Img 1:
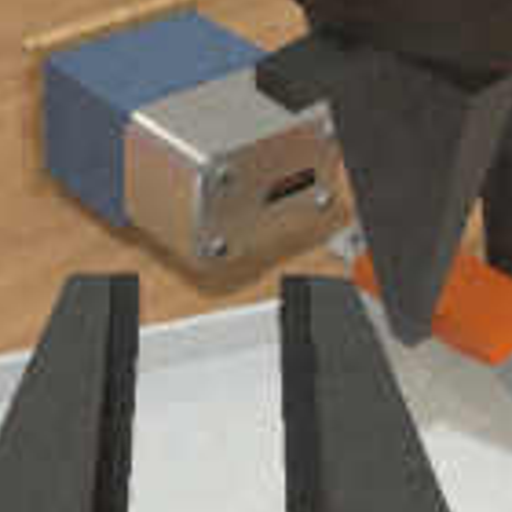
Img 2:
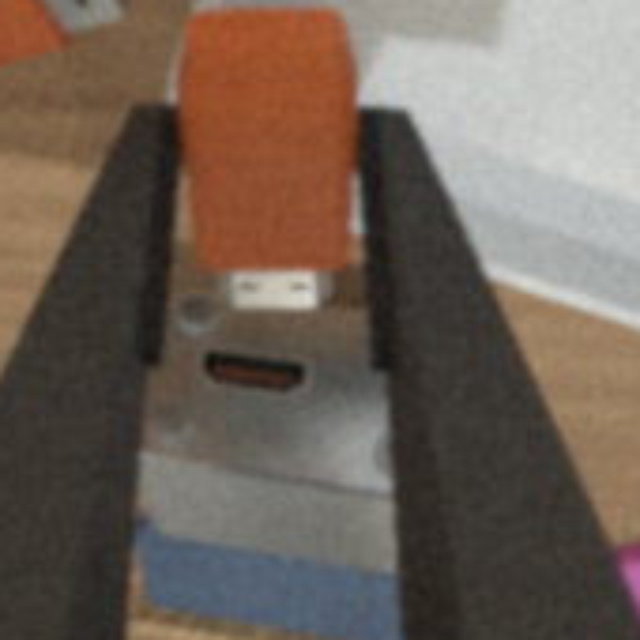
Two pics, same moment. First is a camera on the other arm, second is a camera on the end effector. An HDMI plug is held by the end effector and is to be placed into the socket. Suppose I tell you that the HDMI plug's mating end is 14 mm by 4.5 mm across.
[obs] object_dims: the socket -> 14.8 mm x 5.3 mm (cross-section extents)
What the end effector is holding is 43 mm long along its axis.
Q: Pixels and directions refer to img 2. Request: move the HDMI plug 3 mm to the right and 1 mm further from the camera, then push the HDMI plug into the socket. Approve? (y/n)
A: No. That move goes the wrong way. Turn the HDMI plug 8° clockwise, as seen from its rear end. Shift the HDMI plug 3 mm to the left and 1 mm further from the camera. Then guide it straight in.
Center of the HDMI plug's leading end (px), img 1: (350, 231)
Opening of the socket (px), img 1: (291, 185)
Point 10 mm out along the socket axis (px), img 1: (324, 205)
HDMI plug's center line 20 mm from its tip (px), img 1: (425, 278)
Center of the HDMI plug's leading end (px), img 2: (275, 292)
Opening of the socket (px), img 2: (253, 372)
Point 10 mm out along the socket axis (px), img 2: (252, 332)
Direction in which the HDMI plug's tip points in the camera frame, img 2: [0.06, 0.72, 0.69]
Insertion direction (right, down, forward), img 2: [0.03, 0.71, 0.71]
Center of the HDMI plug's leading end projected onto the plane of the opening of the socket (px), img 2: (273, 379)
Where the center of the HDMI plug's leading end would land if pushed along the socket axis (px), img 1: (280, 186)
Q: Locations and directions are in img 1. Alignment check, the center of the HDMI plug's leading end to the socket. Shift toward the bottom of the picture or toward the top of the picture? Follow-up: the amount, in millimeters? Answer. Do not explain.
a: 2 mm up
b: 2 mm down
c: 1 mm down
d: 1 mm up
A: a
